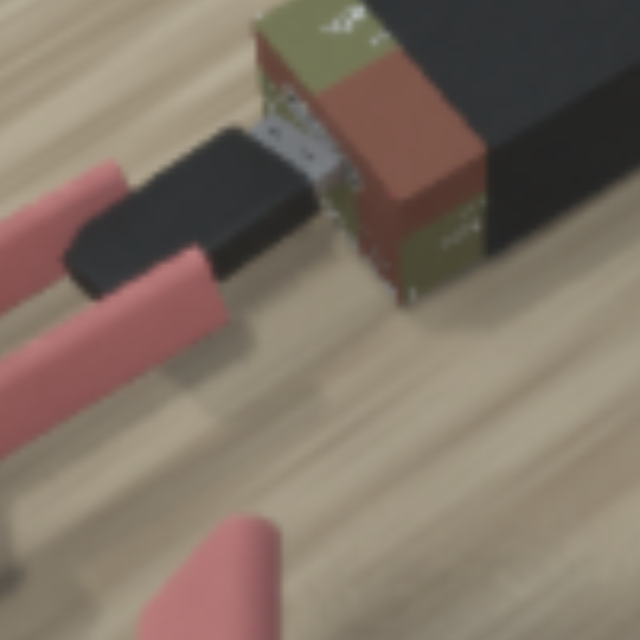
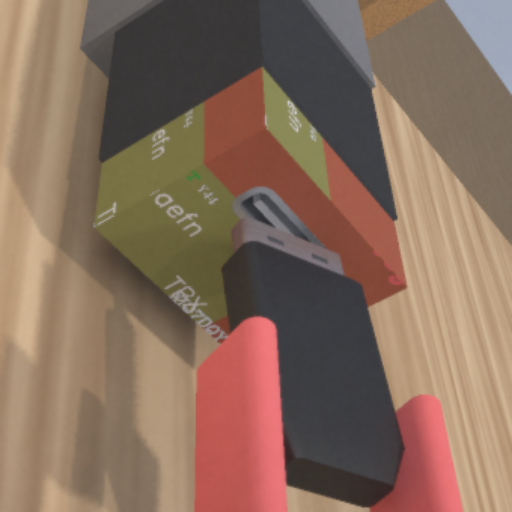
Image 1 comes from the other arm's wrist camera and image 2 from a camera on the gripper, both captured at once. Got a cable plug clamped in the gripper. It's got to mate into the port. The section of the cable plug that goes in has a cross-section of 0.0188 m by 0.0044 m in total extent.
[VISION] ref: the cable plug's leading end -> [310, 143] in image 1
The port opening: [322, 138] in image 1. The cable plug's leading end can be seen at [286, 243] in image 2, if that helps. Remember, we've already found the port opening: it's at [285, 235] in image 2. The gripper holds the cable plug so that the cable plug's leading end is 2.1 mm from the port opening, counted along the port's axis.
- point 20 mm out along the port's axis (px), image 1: [212, 202]
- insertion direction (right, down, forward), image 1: [0.83, -0.50, 0.25]
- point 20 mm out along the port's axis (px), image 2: [292, 332]
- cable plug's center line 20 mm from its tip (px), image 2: [307, 347]
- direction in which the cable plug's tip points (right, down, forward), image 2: [-0.11, -0.65, 0.75]
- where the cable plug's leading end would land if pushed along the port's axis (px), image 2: [285, 234]
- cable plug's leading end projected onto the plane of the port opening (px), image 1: [321, 137]
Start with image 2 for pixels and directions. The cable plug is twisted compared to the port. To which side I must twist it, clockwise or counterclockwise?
Clockwise
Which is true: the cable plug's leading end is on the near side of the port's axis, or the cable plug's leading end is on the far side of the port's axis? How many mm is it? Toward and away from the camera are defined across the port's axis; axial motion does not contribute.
0.1 mm to the near side
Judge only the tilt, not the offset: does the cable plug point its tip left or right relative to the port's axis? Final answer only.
left
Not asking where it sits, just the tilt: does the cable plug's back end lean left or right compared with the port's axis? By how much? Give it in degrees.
5 degrees right
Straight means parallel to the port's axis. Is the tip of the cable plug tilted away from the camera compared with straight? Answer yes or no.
no
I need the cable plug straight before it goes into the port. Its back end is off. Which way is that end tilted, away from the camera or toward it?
Away from the camera.
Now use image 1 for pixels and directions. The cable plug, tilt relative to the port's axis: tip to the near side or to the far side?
far side
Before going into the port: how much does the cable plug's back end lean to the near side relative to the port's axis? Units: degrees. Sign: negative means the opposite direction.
5
